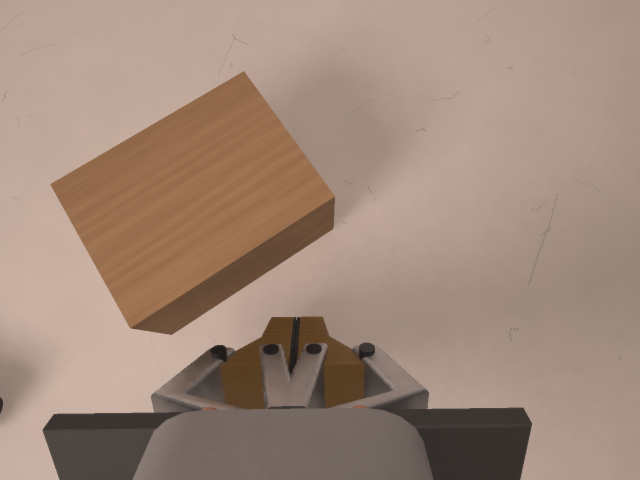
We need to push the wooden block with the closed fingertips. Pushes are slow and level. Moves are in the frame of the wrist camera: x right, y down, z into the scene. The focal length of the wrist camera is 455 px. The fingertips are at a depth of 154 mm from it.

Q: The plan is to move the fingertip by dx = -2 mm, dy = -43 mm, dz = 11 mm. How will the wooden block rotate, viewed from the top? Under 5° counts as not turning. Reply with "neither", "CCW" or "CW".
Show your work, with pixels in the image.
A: The push goes from [298, 340] to [294, 213].
In the image, it goes mostly up.
The center of mass is at [206, 208]. Projected to the push's height, it's at [214, 218].
The push's line passes right of the center of mass.
Pushing up, right of the center of mass, turns it counterclockwise.
Answer: CCW

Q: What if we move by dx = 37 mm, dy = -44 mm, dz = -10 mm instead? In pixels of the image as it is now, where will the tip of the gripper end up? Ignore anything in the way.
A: [412, 208]

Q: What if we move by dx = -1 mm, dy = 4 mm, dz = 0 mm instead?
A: [294, 351]

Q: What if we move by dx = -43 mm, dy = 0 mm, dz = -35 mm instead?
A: [127, 369]
